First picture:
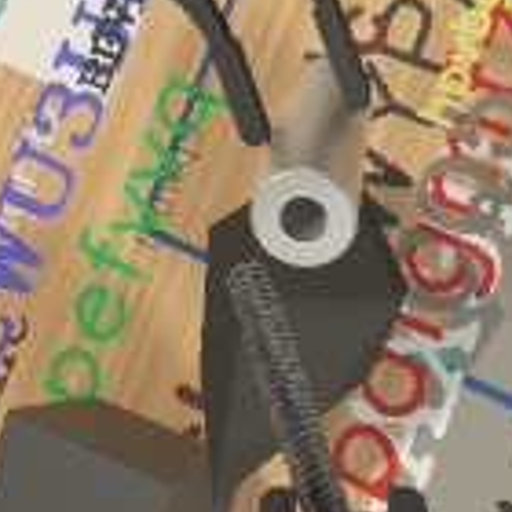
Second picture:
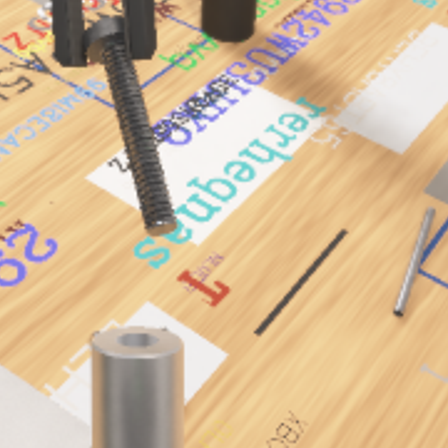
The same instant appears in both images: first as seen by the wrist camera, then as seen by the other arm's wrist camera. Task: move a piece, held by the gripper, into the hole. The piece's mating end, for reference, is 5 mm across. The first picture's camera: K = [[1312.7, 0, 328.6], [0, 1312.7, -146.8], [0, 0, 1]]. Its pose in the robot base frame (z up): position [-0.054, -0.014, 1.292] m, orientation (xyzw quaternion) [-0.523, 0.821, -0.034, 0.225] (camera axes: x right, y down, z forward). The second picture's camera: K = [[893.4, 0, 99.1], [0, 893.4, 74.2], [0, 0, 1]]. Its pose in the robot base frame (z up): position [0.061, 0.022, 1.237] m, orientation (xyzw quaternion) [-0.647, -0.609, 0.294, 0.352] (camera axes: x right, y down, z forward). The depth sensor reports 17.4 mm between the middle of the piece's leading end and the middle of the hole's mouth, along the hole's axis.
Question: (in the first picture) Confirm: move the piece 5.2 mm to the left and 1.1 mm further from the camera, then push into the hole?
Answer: No. That move goes the wrong way. Tilt the piece's rear end 28° to the left and 20° nearer to the camera, pivoting on its leading end. Shift the piece 5.2 mm to the right and 1.1 mm further from the camera. Then push it straight in.
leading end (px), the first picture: (246, 274)
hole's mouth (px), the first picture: (303, 219)
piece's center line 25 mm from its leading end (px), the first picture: (314, 475)
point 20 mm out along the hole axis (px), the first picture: (285, 306)
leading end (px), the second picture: (162, 230)
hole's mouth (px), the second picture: (137, 340)
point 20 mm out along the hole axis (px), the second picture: (136, 207)
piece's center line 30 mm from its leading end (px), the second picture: (117, 57)
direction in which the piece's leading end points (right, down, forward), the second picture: [0.21, 0.84, -0.49]
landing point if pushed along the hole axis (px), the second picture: (163, 348)
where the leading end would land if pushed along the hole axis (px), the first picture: (266, 202)

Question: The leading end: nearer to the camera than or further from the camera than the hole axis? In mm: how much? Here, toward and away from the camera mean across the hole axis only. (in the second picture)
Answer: nearer, 3.7 mm

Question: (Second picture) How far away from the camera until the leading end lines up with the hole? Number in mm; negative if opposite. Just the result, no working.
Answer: 3.7
